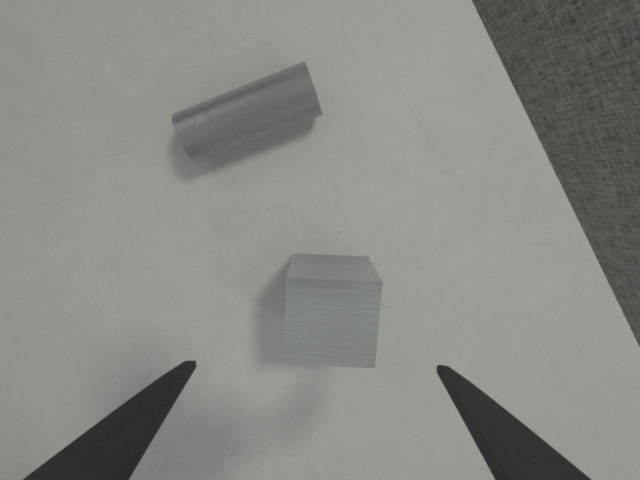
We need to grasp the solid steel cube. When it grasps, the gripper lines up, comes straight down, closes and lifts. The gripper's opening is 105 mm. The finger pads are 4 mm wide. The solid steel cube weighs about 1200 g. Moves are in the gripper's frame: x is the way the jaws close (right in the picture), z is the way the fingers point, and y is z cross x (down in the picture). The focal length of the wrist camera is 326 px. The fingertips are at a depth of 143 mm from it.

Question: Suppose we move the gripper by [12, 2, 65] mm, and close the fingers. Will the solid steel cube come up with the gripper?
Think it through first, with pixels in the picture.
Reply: Open fingertips: [254, 306] and [419, 309]
Their height above the table: 34 mm
Way in: clear.
The fingers overlap it by 20 mm from their tips.
Width at the pads: 54 mm
Once gripped, the pads press on it head-on.
Weight: about 1200 g
Center of mass: [330, 305], 2 mm horizontally from the middle of where it's gripped
The pads can hold that.
Answer: Yes

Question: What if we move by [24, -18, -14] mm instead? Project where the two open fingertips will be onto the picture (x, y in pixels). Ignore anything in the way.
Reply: [242, 344] and [517, 349]
